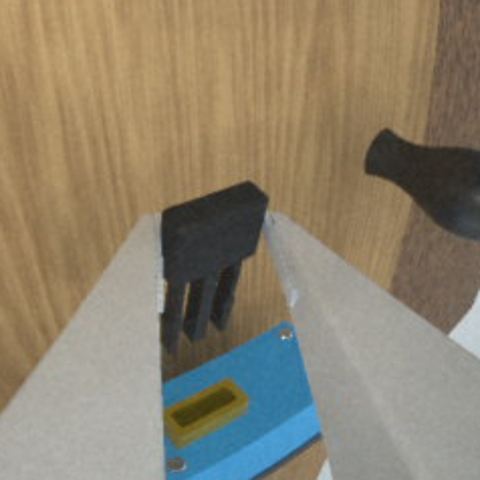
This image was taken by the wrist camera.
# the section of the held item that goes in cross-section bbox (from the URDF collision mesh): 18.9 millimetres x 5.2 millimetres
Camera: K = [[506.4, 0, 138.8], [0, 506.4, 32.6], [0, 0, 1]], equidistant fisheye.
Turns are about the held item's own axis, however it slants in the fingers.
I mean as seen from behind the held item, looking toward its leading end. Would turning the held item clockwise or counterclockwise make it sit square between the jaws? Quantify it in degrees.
28° clockwise
